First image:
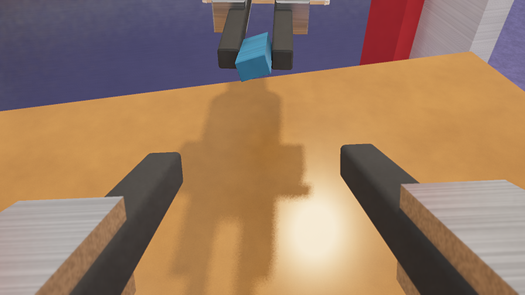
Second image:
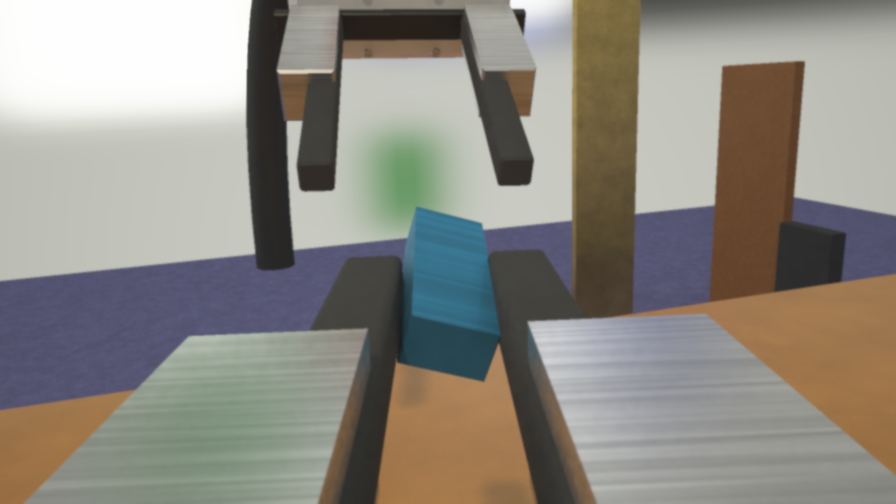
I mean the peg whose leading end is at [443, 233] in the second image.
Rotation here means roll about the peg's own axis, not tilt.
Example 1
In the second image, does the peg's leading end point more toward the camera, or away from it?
away

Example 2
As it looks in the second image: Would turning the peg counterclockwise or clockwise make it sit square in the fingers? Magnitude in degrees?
counterclockwise, 18°

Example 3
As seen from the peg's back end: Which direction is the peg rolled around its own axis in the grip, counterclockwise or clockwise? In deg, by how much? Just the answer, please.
clockwise, 18°
